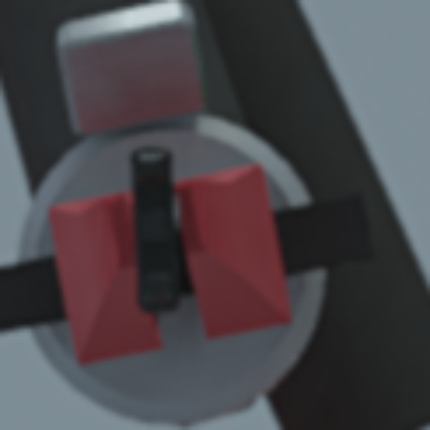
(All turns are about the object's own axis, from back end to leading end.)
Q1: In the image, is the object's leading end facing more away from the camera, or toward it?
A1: toward
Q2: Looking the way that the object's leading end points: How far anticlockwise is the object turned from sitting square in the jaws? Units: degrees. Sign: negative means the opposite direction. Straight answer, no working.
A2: 8
